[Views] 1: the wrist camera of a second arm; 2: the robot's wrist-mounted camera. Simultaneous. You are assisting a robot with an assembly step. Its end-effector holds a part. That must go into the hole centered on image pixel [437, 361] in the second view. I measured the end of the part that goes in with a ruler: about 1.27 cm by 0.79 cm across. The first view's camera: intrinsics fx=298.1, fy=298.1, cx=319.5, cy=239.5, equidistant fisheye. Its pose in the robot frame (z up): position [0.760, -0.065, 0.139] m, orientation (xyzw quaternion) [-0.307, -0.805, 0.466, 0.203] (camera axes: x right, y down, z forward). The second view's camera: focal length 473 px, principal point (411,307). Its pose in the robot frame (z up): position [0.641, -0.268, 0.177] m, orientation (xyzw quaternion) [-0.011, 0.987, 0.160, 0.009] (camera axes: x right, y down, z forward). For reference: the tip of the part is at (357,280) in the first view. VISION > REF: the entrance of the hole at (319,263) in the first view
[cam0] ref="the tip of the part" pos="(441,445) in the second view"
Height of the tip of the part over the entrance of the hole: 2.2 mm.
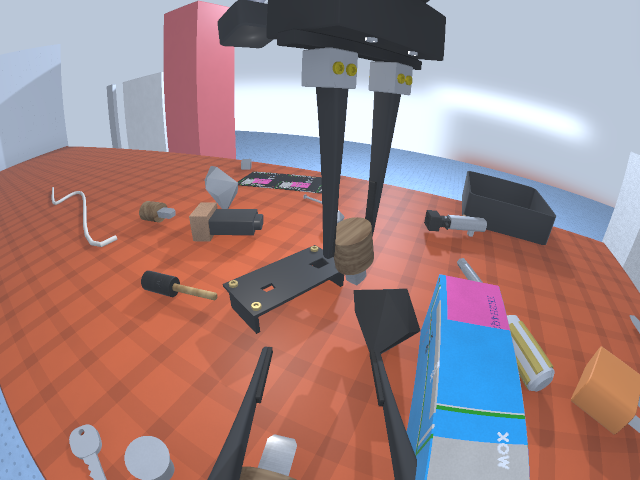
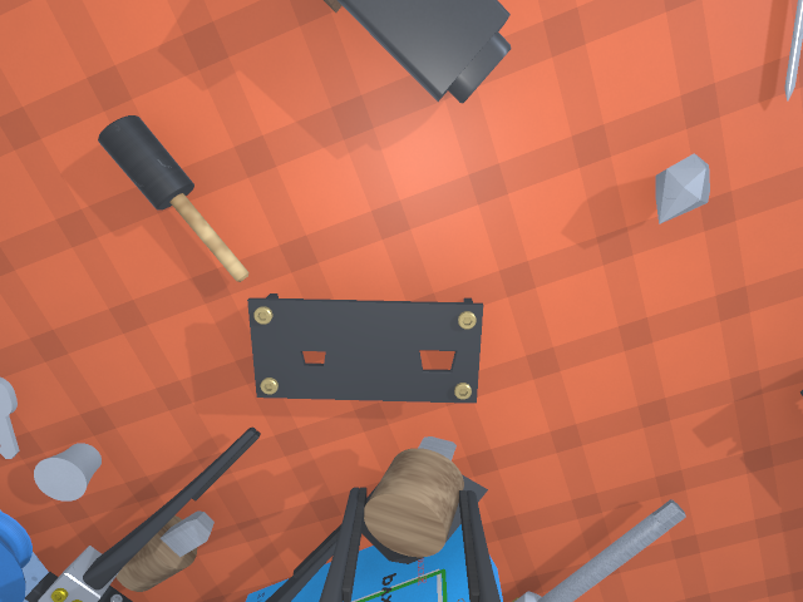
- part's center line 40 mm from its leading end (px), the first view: (351,235)
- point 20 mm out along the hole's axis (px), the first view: (320,239)
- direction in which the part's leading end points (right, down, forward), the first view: [0.18, 0.74, 0.64]
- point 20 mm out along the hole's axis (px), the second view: (439,387)
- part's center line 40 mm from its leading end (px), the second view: (407,517)
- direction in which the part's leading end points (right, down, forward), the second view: [0.32, -0.29, 0.90]
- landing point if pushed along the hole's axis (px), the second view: (441,441)
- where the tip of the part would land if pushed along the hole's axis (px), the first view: (357,283)
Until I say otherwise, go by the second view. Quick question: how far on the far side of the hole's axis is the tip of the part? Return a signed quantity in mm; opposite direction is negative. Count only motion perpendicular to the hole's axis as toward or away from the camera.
34.1
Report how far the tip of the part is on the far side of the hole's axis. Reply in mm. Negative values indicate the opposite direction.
34.1
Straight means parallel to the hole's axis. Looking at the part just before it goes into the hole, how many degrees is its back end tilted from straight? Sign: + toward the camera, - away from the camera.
+2°
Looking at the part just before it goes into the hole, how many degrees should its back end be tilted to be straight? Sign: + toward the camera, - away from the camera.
-2°
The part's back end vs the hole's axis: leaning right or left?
left
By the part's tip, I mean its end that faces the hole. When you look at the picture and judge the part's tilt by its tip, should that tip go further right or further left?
The tip should go further left.
